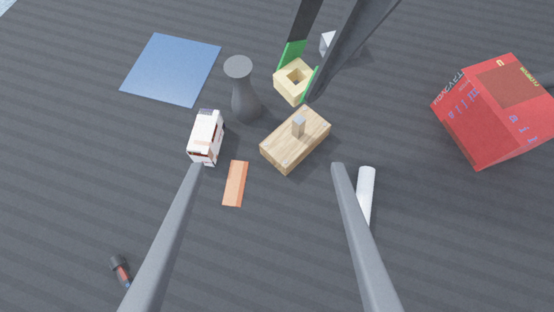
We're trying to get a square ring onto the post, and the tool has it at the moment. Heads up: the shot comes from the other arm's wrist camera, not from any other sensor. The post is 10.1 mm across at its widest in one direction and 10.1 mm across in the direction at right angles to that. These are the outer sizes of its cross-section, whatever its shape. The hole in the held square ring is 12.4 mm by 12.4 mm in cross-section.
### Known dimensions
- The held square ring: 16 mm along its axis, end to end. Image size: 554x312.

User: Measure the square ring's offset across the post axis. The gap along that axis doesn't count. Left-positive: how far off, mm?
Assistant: 5.4 mm
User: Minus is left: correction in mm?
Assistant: 5.4 mm
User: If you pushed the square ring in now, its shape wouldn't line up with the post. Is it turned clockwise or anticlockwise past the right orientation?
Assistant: It's turned clockwise past it.
